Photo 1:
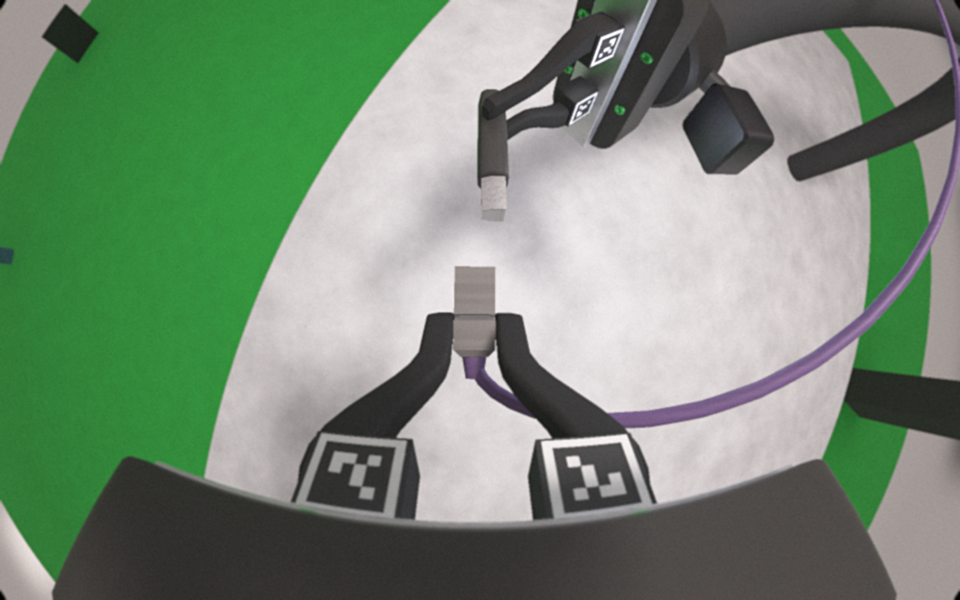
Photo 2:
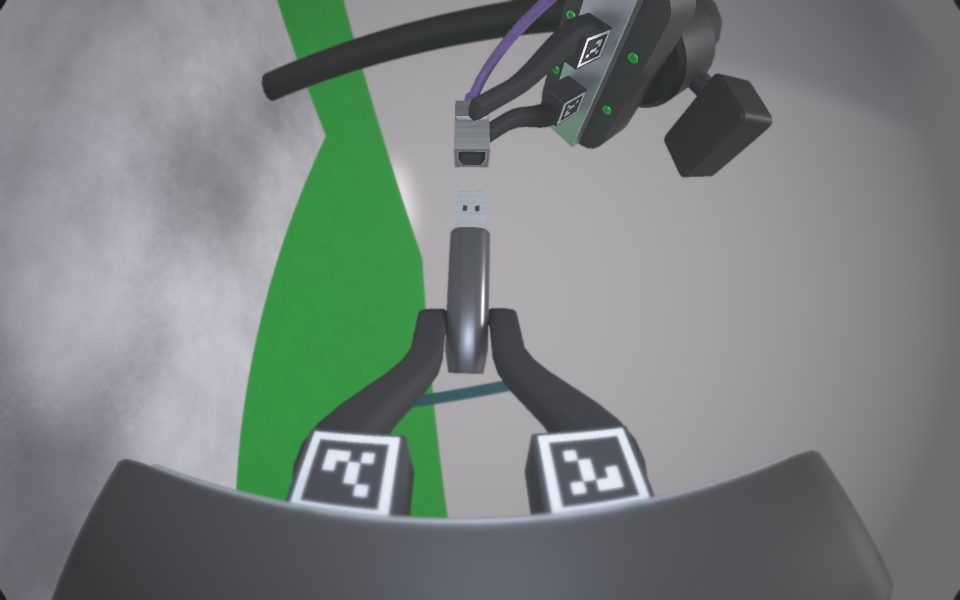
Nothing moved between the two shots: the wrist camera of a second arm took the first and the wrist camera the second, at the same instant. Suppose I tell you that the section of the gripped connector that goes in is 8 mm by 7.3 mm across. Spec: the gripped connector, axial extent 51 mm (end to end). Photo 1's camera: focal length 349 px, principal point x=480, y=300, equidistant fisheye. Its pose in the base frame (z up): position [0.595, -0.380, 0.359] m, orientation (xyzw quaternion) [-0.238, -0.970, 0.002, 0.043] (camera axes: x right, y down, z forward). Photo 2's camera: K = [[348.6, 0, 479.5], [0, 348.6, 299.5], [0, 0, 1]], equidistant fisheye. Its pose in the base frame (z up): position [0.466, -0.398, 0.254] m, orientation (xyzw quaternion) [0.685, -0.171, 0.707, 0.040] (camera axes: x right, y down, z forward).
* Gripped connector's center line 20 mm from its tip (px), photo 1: x=492, y=162
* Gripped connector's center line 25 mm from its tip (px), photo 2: x=468, y=277
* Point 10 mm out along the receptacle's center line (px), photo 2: x=471, y=183
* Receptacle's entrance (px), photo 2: x=471, y=158
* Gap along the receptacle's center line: 17.8 mm
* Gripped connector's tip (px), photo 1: x=493, y=215
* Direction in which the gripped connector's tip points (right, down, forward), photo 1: [0.00, 0.97, -0.23]
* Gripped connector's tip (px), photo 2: x=471, y=196
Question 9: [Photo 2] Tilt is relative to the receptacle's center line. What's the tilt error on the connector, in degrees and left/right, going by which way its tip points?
2° right
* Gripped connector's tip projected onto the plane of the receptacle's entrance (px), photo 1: x=494, y=272
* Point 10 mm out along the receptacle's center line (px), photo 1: x=475, y=239
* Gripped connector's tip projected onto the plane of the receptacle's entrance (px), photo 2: x=471, y=149
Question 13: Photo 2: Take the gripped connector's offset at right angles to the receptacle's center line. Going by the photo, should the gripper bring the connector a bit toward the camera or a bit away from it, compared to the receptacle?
A bit away from the camera, 5.5 mm.
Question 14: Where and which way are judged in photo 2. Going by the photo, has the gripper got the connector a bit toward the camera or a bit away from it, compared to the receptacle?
A bit toward the camera, 5.5 mm.
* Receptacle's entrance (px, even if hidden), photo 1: x=474, y=272
